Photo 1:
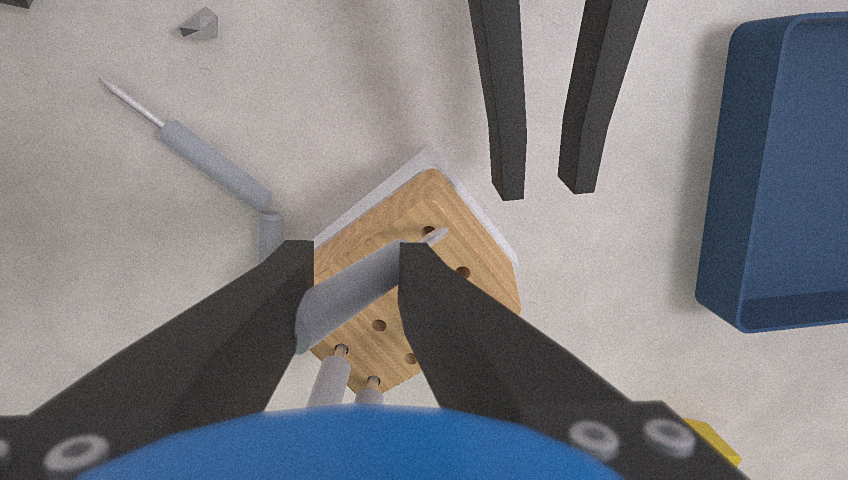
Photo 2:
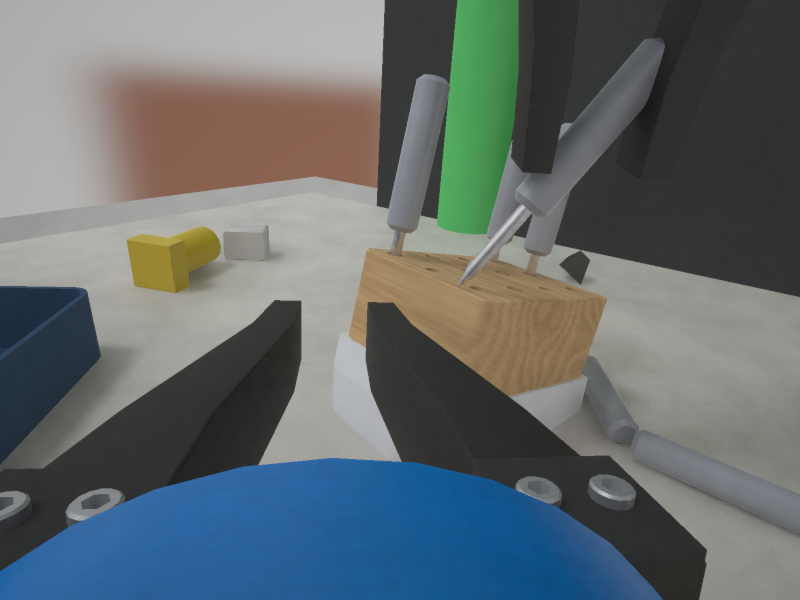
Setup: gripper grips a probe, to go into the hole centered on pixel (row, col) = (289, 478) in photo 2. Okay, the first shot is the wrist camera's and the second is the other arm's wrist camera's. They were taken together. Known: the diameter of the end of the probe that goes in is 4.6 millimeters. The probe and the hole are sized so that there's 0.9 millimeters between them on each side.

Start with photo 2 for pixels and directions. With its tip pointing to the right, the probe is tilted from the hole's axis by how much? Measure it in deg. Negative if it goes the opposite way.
-26
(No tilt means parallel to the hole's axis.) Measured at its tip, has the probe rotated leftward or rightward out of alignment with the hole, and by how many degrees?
Leftward, 26°
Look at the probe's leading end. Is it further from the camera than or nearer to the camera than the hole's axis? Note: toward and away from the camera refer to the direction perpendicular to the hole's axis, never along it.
nearer
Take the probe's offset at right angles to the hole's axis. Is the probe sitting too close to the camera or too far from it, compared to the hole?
Too close
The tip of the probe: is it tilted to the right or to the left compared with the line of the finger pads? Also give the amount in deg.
35 degrees left
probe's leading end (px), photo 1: [448, 227]
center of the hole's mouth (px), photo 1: [428, 233]
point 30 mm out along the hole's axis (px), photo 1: [424, 271]
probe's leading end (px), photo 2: [459, 285]
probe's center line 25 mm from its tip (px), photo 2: [509, 227]
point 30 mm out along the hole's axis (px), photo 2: [502, 202]
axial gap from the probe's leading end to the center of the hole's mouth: 0 mm
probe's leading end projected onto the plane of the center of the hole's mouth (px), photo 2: [458, 286]
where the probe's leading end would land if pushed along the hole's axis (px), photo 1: [448, 227]
